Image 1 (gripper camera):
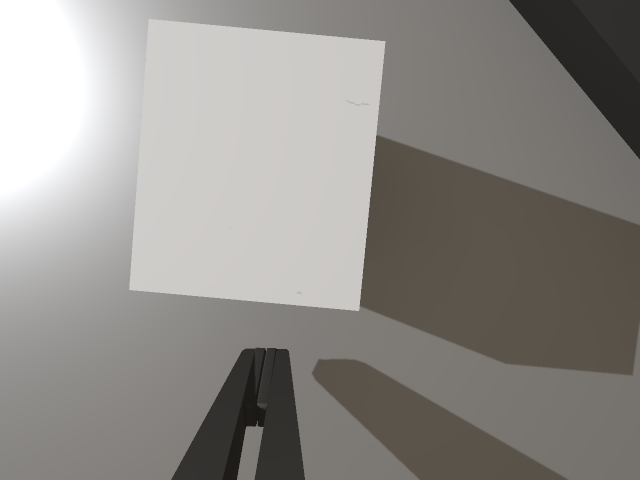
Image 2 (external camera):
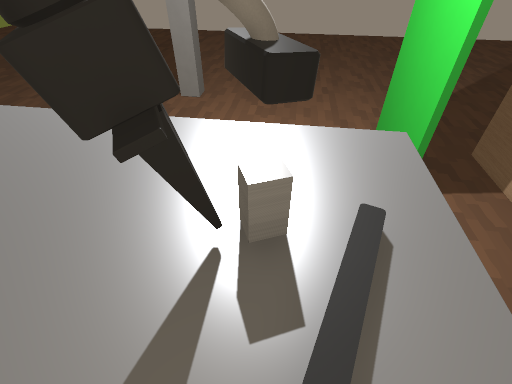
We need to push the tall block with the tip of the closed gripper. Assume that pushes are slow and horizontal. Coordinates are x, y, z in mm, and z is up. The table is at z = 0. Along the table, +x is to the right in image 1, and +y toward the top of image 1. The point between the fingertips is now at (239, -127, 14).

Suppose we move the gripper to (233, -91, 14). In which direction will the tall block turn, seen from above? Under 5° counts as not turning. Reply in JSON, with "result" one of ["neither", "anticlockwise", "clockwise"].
{"result": "clockwise"}

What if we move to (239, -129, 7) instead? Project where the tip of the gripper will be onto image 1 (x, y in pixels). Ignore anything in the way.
(269, 360)
